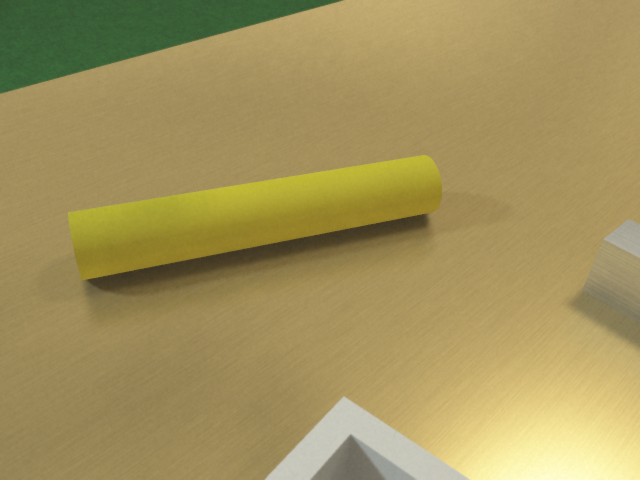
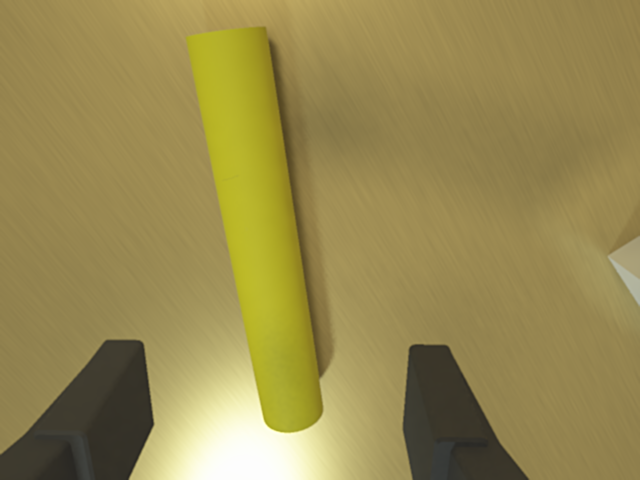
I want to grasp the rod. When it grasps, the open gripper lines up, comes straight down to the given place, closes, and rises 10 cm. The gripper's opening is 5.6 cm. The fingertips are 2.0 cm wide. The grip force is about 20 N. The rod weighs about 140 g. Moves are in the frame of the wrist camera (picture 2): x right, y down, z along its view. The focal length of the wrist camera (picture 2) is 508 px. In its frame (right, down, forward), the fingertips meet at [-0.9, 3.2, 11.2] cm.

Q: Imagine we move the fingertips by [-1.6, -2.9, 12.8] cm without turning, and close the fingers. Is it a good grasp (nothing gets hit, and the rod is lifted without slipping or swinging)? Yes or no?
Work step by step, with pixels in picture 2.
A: Open fingertips: [207, 245] and [325, 247]
Their height above the table: 1.2 cm
Way in: clear.
The fingers overlap it by 2.0 cm from their tips.
Width at the pads: 3.4 cm
Once gripped, the pads press on it about 5° from head-on.
Weight: about 140 g
Center of mass: [264, 247], 0.1 cm horizontally from the middle of where it's gripped
The pads can hold that.
Answer: Yes
